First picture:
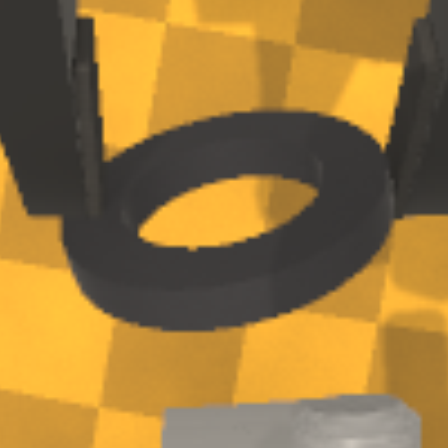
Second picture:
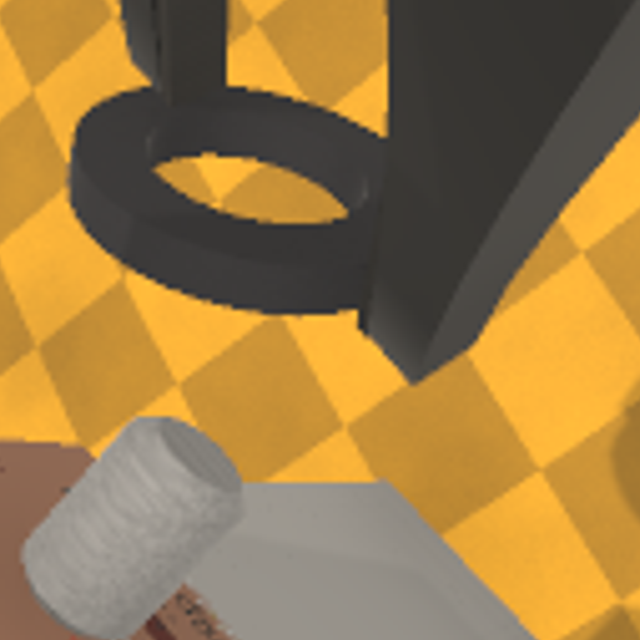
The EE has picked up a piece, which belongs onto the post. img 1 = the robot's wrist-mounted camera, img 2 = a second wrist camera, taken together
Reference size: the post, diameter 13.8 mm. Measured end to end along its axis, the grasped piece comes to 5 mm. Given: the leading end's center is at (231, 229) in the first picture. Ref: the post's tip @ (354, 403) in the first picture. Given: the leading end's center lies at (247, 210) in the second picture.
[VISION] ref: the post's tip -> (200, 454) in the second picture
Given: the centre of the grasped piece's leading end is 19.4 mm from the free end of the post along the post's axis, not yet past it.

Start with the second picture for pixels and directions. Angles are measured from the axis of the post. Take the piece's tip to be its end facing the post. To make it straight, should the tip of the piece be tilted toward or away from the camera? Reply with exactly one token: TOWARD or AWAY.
TOWARD

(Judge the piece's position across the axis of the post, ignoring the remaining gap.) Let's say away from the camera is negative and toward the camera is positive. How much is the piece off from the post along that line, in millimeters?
-4 mm

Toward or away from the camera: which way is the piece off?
Away from the camera

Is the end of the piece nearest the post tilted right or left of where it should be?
right
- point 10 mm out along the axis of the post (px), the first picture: (349, 310)
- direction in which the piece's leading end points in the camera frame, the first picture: [0.22, 0.87, 0.44]
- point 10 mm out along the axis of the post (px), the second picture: (269, 375)
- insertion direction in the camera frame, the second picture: [-0.62, 0.77, 0.14]
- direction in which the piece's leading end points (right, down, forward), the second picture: [-0.18, 0.89, 0.42]
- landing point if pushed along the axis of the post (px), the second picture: (119, 364)
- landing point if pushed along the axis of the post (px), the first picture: (242, 415)

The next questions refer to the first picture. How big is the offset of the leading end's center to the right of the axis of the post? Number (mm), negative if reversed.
-12

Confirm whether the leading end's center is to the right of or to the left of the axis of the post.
left
